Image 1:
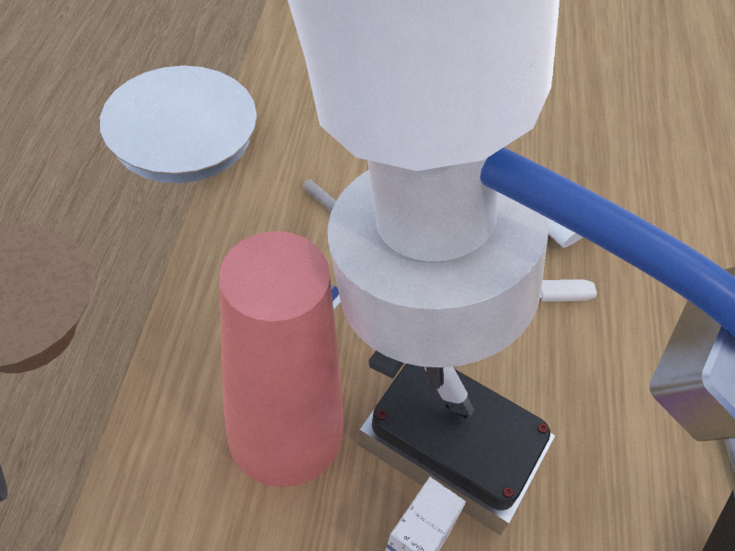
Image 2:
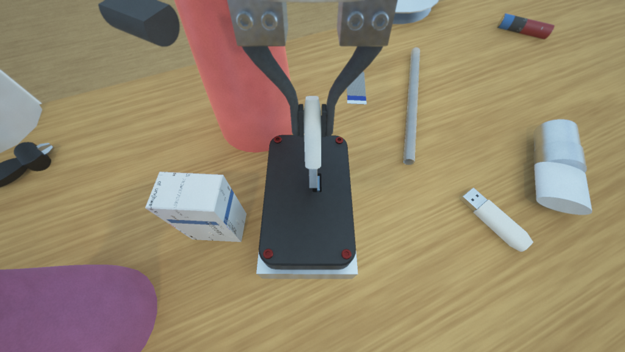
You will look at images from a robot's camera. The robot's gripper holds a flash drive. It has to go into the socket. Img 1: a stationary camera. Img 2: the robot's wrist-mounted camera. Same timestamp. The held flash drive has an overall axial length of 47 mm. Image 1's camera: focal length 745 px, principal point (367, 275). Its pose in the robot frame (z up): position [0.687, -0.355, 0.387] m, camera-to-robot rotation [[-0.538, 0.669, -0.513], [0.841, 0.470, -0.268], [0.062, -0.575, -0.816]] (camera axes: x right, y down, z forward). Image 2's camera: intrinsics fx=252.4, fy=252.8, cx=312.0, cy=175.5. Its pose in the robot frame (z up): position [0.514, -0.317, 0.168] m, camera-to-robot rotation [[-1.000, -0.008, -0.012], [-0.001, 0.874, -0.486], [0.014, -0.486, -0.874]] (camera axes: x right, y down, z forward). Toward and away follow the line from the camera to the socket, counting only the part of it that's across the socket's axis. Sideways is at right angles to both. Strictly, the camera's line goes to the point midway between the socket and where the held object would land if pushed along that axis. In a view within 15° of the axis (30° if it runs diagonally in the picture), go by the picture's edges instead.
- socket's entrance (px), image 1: (457, 408)
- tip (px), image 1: (463, 410)
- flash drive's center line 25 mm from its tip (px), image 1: (445, 379)
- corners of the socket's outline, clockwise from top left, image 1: (449, 398), (470, 411), (466, 419), (444, 406)
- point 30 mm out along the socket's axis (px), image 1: (467, 382)
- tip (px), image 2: (313, 183)
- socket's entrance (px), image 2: (317, 182)
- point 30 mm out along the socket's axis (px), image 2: (318, 154)
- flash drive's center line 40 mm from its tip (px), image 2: (312, 112)
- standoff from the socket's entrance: 5.7 mm
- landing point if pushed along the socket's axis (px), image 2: (313, 187)
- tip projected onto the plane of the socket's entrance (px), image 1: (461, 415)
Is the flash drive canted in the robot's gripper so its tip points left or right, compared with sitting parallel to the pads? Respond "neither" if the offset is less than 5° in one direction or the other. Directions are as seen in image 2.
neither
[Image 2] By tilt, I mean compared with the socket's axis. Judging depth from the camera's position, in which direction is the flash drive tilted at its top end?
Away from the camera's position
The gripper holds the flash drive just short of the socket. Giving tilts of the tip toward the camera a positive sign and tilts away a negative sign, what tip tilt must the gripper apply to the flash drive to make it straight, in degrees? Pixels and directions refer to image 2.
-32.9°
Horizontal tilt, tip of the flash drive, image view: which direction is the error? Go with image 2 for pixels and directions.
Right
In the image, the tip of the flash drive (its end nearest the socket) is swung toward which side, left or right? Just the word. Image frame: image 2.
right
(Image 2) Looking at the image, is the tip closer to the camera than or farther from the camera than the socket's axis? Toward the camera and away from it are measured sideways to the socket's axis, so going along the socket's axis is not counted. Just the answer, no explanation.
closer
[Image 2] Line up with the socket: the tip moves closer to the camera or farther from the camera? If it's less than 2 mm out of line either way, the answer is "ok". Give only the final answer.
farther
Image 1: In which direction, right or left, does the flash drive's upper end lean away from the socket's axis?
left
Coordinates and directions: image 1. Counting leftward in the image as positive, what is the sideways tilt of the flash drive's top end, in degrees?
32.7°
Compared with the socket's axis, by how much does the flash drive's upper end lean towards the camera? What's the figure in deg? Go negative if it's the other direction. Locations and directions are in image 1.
-4.4
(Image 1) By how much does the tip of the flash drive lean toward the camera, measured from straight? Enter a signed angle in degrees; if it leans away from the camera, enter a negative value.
4.4°
